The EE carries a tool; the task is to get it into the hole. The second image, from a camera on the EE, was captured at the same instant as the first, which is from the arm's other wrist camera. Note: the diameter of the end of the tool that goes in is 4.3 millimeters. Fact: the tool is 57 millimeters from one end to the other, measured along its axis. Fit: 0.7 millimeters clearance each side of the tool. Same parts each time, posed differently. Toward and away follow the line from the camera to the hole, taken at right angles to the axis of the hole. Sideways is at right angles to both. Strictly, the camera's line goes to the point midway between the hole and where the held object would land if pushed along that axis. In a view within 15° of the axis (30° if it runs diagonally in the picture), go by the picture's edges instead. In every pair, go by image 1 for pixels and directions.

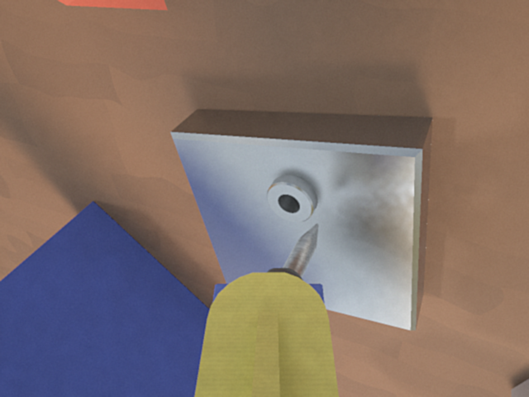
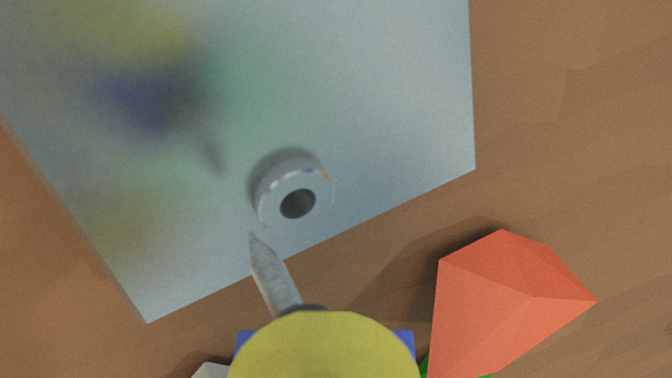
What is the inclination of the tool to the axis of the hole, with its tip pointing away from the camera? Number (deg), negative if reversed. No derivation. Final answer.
0.0

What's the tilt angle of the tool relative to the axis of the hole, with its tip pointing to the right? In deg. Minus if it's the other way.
0.0

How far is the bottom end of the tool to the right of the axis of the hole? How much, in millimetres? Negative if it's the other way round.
8.0
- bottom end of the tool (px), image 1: [317, 224]
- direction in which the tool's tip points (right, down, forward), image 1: [0.41, -0.61, 0.68]

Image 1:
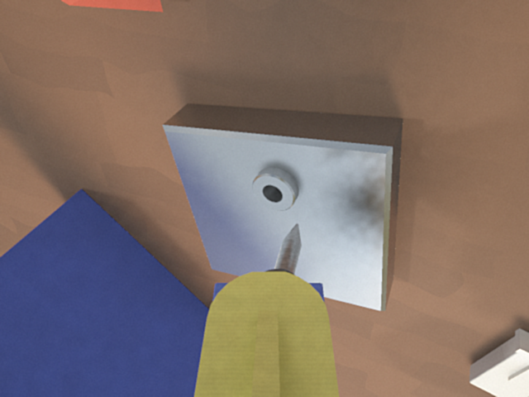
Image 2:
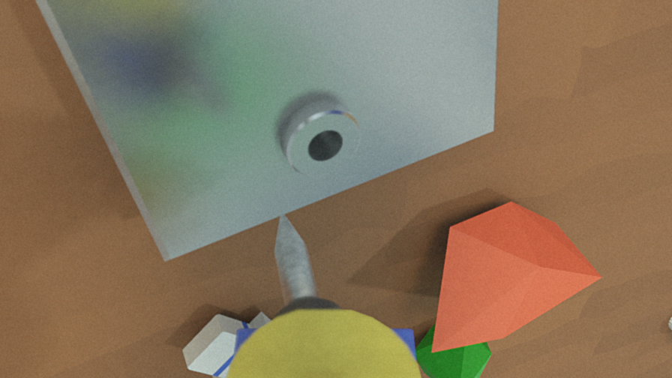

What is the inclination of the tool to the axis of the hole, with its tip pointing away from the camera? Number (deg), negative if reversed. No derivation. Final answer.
6.1

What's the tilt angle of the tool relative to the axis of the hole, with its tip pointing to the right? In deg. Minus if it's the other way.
-8.4

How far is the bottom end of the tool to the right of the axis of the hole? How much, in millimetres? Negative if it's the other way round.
8.9

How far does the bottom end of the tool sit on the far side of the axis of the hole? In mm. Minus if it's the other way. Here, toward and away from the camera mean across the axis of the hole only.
-5.6
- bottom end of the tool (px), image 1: [297, 224]
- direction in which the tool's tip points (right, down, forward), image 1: [0.22, -0.61, 0.76]

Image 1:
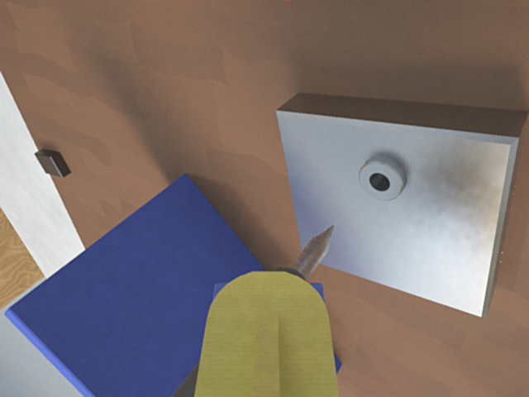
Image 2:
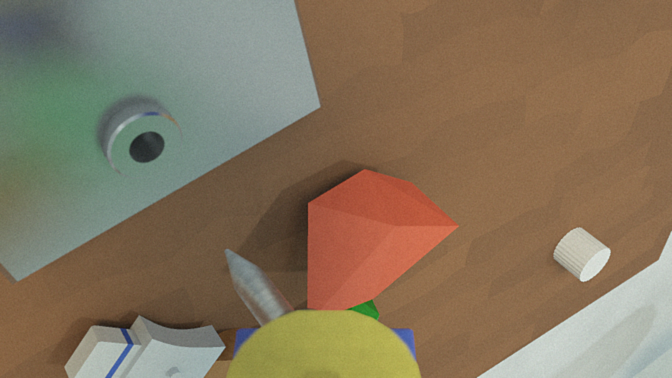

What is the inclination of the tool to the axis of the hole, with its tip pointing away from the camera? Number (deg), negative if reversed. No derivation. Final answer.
-2.2

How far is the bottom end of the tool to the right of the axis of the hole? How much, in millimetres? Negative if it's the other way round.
-2.5

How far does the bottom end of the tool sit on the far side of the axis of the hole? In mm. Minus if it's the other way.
-2.5
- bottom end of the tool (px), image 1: [333, 226]
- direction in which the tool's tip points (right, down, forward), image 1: [0.55, -0.59, 0.60]
